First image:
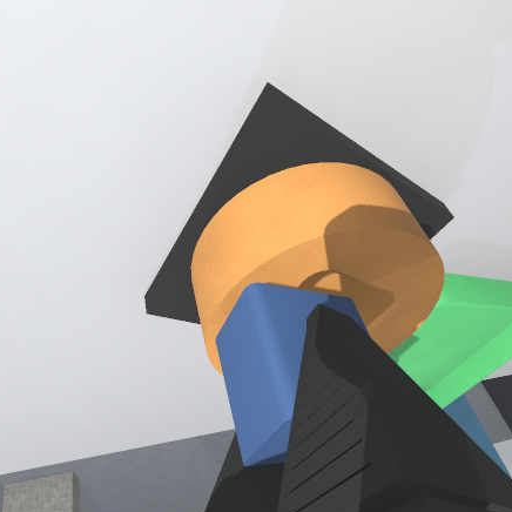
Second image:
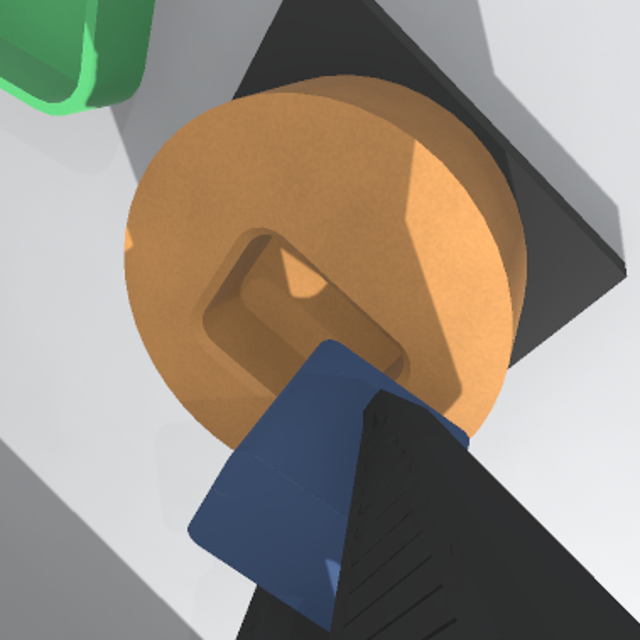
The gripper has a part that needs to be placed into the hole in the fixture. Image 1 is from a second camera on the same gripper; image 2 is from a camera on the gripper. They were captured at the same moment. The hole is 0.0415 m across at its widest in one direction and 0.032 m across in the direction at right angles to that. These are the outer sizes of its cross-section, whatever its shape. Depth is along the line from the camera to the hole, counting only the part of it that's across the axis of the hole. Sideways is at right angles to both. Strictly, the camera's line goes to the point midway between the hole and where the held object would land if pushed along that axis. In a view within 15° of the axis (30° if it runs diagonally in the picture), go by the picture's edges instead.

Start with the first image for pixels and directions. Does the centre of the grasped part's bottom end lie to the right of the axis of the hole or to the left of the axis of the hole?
Left
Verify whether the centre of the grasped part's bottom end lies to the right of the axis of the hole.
No
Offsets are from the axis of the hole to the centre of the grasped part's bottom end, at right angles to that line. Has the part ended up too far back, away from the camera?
No
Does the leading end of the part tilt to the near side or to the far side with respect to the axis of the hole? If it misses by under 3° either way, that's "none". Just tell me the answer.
none
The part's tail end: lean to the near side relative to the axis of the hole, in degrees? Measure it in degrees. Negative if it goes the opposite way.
0
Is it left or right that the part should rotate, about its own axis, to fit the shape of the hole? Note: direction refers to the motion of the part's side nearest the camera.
Right
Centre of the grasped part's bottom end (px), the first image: [285, 321]
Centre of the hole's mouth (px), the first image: [333, 317]
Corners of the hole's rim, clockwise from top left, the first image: [319, 270], [403, 301], [344, 351], [260, 335]
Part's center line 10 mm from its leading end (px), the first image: [294, 348]
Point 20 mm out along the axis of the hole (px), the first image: [354, 365]
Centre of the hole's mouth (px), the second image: [295, 347]
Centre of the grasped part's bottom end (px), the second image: [367, 429]
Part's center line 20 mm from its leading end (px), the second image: [337, 486]
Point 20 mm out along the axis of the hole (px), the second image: [255, 393]
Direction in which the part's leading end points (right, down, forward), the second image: [0.33, -0.58, 0.75]
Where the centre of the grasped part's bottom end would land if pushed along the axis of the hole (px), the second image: [375, 413]
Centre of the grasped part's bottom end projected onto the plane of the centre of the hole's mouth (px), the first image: [279, 306]
